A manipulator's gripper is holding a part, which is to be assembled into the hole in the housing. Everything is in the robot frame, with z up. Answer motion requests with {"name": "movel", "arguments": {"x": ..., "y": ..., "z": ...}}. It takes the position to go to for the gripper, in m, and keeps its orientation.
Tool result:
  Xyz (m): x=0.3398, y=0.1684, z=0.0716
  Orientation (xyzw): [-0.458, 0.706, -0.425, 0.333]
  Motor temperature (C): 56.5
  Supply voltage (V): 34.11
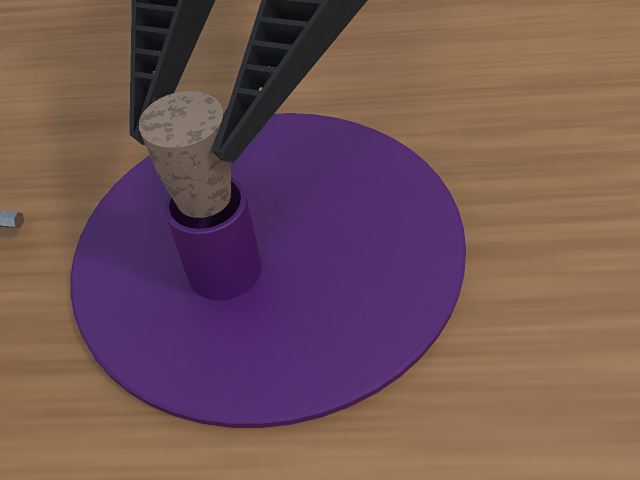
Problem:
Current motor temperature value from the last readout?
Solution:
56.5 C
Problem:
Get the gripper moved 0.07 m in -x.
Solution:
{"name": "movel", "arguments": {"x": 0.2698, "y": 0.1684, "z": 0.0716}}
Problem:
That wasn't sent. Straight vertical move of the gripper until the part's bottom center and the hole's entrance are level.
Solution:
{"name": "movel", "arguments": {"x": 0.3398, "y": 0.1684, "z": 0.0695}}
